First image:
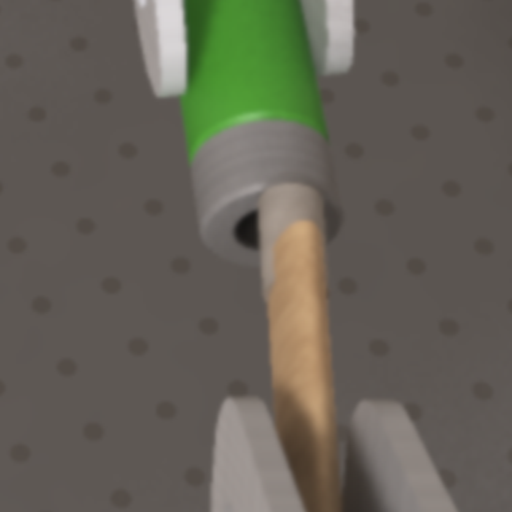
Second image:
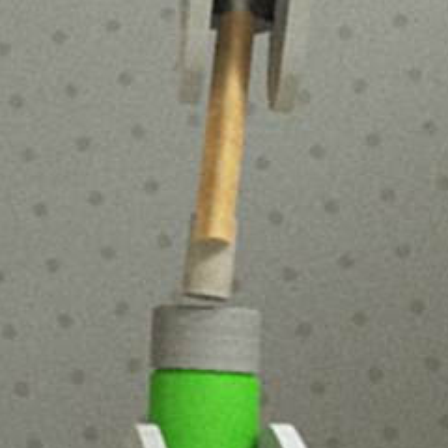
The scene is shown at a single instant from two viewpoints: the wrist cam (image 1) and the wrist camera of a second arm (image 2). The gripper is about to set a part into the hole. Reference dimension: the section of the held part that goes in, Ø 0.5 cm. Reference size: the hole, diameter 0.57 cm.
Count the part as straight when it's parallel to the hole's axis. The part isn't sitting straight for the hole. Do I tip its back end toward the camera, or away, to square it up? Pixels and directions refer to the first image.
Toward
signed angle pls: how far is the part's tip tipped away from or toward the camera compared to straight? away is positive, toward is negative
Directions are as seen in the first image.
-2°
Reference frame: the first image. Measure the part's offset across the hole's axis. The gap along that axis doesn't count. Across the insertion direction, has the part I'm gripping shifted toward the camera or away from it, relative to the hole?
It has shifted toward the camera.
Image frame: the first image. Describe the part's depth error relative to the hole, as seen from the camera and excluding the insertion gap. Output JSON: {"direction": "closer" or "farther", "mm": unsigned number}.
{"direction": "closer", "mm": 4.8}
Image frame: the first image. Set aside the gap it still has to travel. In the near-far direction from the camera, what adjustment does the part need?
Move it farther from the camera.
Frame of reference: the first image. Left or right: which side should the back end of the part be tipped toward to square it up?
Right
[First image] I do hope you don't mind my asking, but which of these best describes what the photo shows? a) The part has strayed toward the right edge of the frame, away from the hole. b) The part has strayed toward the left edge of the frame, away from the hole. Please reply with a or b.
a
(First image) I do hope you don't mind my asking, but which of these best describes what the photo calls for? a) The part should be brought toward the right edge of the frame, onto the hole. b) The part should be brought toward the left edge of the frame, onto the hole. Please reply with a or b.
b
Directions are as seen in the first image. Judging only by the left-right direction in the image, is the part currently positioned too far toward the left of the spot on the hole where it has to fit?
No
